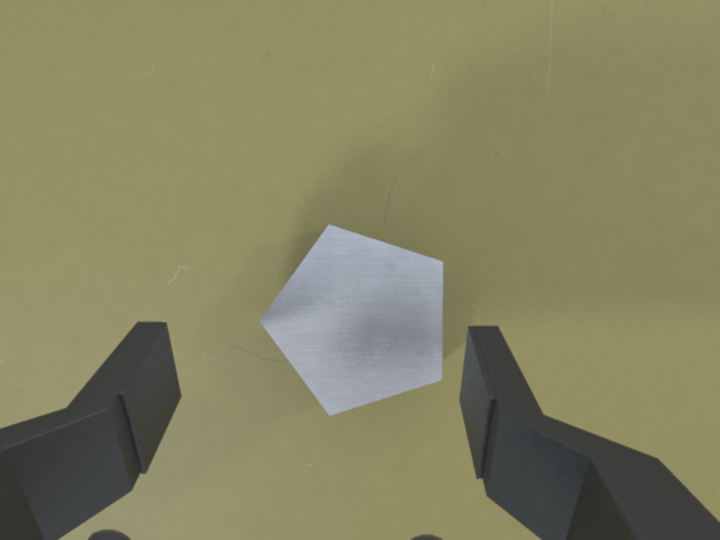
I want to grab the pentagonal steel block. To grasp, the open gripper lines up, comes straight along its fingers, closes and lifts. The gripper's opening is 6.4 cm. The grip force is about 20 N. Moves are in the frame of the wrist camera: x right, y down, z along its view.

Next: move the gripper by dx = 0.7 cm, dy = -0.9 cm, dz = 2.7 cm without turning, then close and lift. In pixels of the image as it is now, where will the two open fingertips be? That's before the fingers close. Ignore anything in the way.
(234, 309) and (468, 311)

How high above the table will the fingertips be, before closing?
1.2 cm

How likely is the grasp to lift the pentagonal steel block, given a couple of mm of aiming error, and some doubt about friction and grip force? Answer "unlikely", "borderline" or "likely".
likely
